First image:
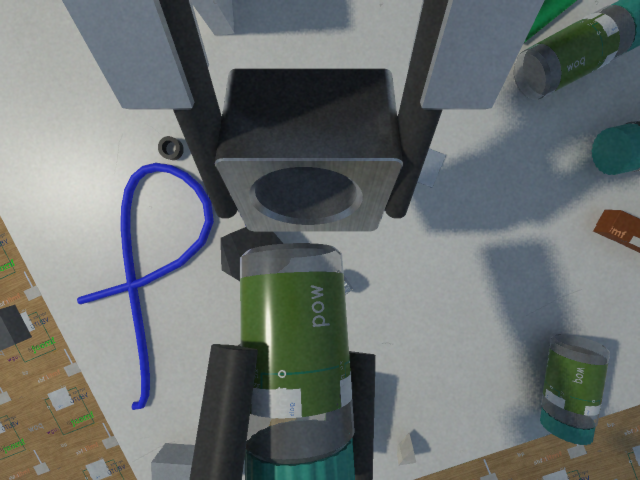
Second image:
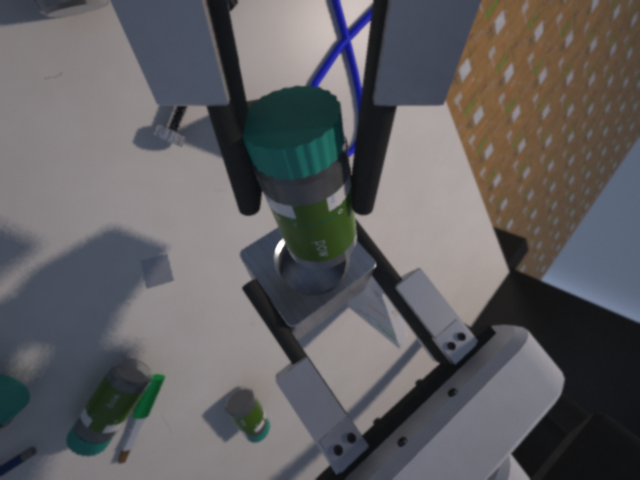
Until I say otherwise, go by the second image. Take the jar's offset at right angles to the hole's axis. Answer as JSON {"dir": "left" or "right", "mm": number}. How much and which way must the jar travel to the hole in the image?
{"dir": "left", "mm": 5.3}
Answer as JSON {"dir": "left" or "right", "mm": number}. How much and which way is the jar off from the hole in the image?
{"dir": "right", "mm": 5.3}
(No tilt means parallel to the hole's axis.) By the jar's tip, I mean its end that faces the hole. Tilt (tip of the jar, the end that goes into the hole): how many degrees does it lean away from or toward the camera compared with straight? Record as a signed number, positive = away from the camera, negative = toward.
-7.5°
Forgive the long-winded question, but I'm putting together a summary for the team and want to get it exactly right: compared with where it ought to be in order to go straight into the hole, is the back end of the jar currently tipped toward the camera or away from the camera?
Away
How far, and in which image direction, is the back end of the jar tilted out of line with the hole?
9.6° to the left
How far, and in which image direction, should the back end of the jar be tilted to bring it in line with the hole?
9.6° to the right
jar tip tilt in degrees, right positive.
9.6
